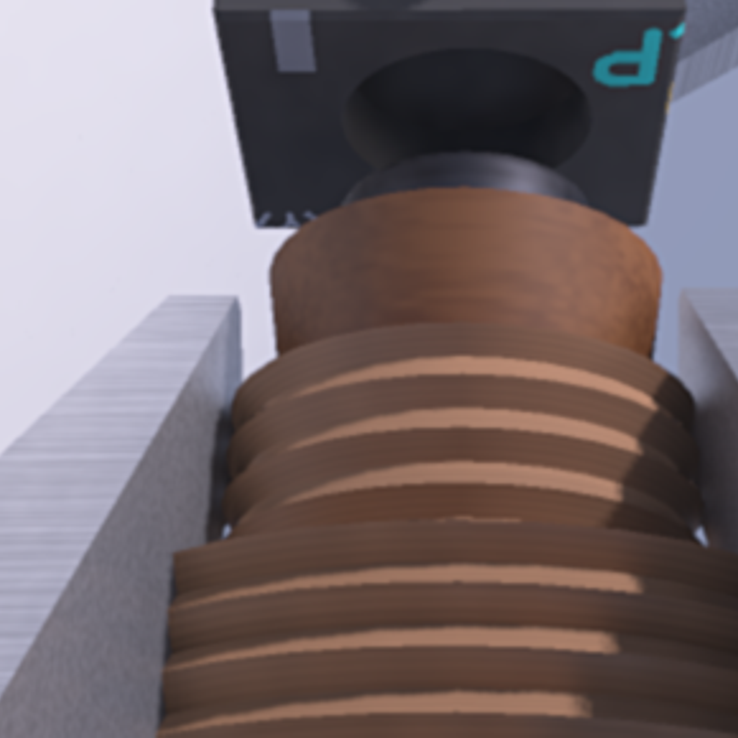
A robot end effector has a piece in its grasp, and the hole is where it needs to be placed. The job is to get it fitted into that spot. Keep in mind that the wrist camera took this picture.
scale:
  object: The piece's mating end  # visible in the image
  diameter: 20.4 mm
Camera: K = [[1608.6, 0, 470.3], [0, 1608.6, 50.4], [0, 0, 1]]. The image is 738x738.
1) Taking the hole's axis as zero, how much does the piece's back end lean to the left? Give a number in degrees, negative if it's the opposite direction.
+1
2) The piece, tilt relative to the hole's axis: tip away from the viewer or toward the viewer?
toward
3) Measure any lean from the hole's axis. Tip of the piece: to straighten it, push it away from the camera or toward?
Away
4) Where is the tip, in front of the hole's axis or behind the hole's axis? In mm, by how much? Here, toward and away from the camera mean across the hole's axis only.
0.0 mm
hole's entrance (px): (467, 123)
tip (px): (466, 215)
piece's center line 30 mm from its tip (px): (462, 597)
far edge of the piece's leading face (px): (466, 271)
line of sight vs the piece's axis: 61°
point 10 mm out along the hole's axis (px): (468, 227)
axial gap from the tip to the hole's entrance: 8.9 mm
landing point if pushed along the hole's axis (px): (465, 122)
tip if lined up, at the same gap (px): (468, 215)
